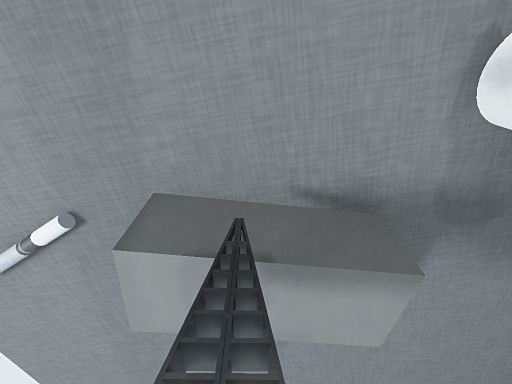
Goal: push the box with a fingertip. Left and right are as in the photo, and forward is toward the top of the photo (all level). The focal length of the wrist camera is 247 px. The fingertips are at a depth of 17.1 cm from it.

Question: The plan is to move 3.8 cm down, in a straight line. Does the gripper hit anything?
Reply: No.

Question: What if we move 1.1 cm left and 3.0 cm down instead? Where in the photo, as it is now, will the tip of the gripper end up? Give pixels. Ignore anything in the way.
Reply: [227, 198]

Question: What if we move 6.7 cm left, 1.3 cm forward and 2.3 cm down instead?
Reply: [150, 188]

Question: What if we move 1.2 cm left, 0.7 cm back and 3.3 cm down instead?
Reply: [227, 204]
